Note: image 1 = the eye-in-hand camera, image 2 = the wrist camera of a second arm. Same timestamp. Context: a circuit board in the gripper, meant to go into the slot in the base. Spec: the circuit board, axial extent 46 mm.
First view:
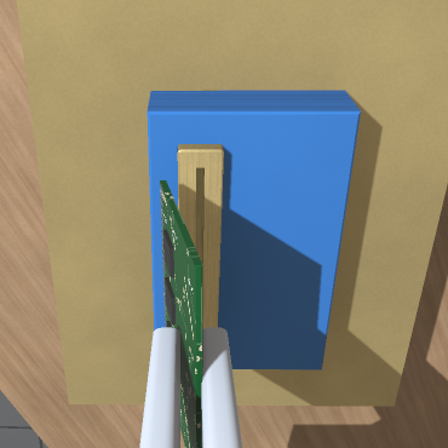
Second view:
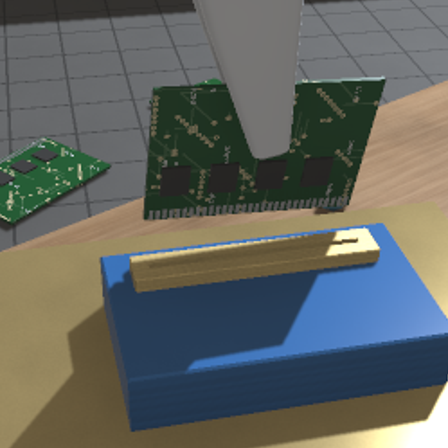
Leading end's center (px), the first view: [166, 283]
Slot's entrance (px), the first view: [199, 266]
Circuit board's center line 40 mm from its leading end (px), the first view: [194, 374]
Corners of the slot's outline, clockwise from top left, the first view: [196, 169], [204, 169], [201, 349], [194, 349]
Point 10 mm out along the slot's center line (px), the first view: [199, 286]
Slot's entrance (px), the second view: [255, 252]
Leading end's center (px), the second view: [247, 211]
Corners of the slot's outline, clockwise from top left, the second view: [149, 263], [355, 237], [358, 242], [150, 268]
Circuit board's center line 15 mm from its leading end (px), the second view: [255, 173]
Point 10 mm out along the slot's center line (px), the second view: [256, 224]
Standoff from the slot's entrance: 9 mm
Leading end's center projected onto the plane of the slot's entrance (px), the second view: [246, 235]
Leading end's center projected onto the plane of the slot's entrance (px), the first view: [167, 267]
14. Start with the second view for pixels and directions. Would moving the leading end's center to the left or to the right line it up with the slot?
Right
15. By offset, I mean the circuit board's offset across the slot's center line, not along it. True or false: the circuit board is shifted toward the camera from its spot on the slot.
False
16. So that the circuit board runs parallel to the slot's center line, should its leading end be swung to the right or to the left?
Right
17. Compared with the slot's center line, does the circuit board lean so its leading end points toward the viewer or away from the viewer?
Away
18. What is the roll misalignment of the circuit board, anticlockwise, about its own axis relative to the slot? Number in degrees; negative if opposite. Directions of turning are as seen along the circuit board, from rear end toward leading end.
1
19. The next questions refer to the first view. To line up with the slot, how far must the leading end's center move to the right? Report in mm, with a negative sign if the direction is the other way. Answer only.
9
